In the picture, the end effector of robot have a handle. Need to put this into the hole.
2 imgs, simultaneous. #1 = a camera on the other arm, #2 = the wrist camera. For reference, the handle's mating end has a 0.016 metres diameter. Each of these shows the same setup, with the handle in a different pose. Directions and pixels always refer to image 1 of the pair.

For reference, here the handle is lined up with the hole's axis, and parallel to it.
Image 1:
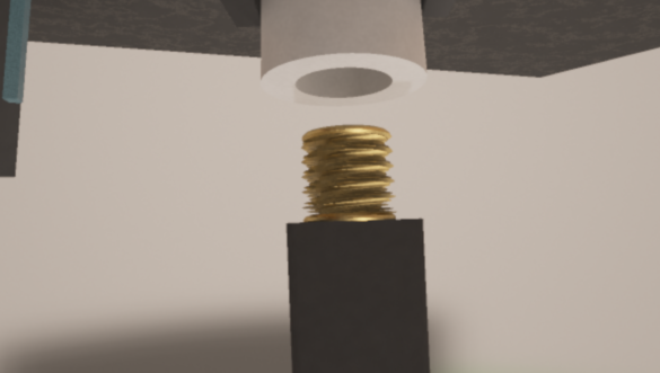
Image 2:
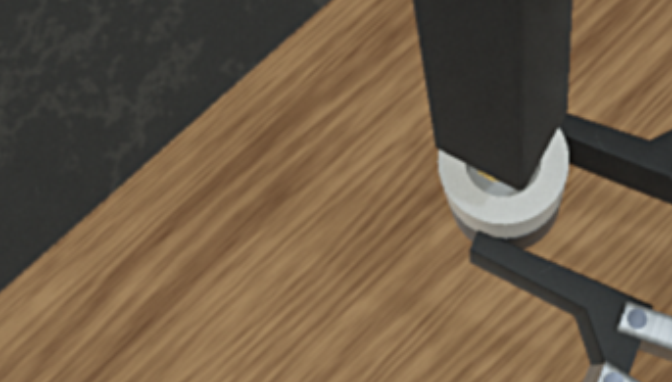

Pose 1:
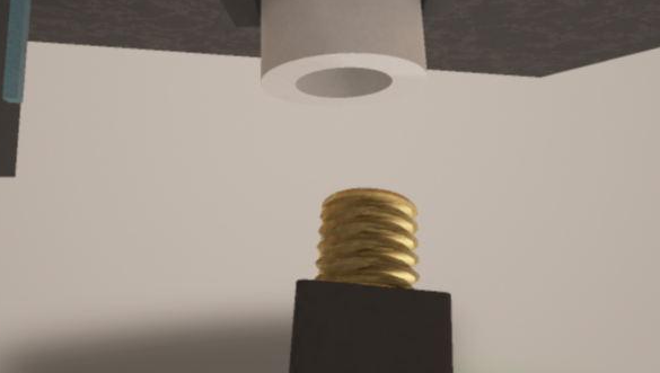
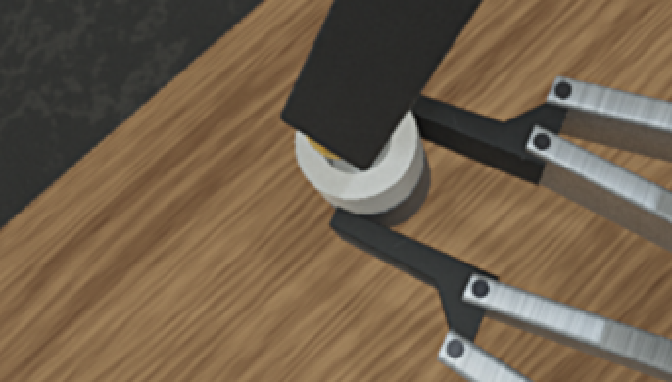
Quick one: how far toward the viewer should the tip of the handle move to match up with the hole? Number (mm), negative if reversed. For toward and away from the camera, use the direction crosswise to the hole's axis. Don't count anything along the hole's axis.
-2
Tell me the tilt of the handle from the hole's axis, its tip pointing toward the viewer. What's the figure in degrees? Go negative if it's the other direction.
-19
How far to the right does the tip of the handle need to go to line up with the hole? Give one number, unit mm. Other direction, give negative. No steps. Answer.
-3
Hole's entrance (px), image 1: x=343, y=84

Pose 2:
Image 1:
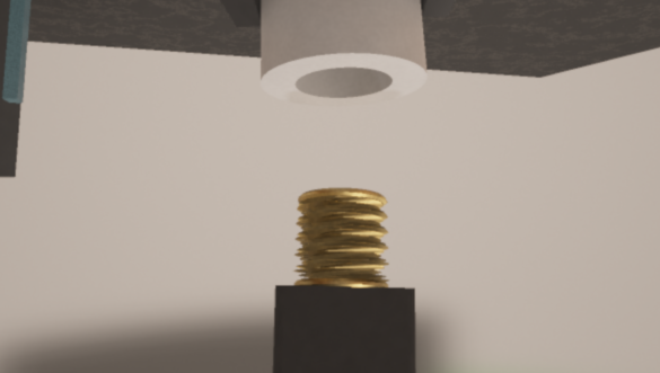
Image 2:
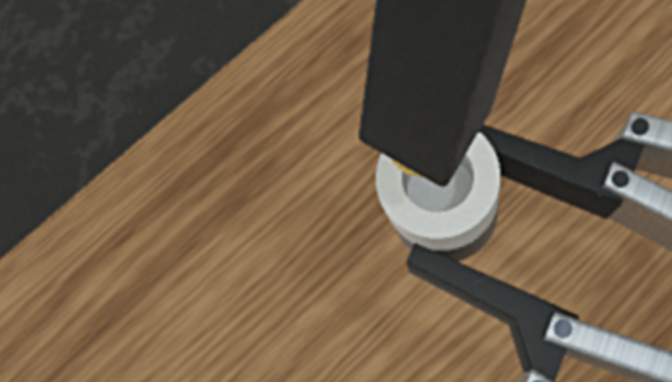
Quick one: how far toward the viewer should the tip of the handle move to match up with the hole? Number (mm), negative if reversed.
+3
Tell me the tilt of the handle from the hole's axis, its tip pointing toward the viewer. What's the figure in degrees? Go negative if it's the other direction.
-8
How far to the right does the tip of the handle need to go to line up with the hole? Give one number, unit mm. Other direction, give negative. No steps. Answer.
+1
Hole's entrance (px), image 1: x=343, y=84

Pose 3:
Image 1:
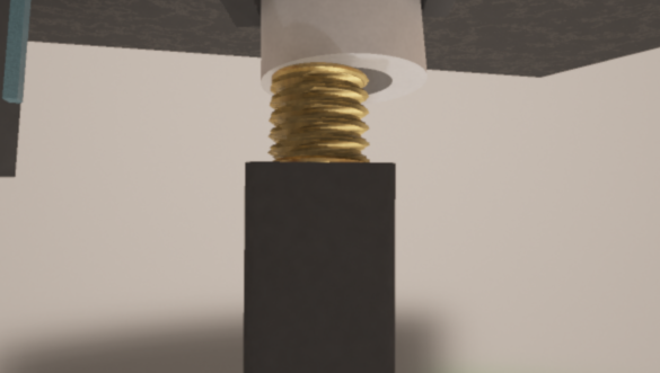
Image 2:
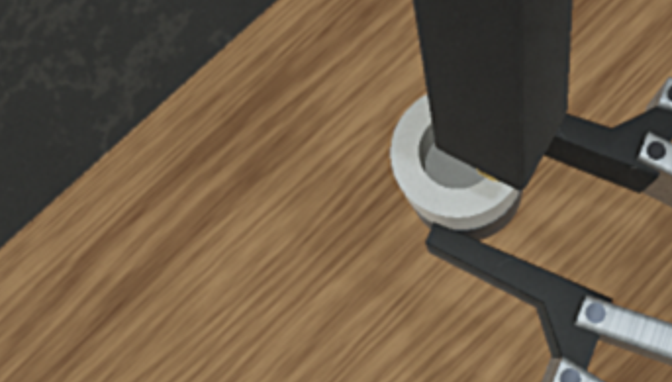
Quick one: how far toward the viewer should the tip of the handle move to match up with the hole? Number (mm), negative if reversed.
-9
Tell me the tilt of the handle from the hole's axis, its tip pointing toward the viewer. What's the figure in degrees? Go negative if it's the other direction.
+1
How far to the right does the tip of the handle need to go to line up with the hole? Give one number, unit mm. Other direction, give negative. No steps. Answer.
+4
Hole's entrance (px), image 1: x=343, y=84

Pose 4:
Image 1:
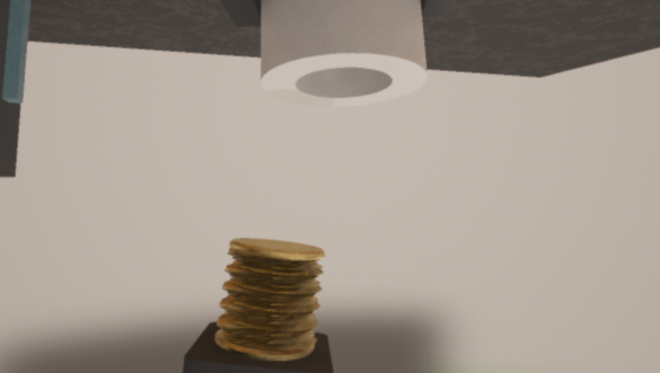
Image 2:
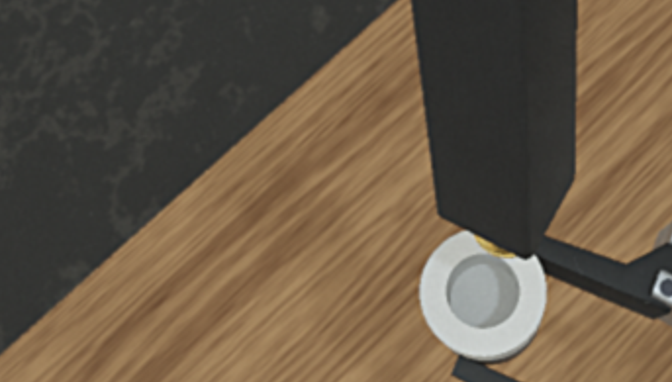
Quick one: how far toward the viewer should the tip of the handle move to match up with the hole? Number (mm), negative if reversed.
-1
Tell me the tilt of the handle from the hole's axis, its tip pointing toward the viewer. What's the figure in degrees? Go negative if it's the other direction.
+5
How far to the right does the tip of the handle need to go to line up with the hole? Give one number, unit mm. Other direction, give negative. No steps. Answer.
+12
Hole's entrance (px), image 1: x=343, y=84
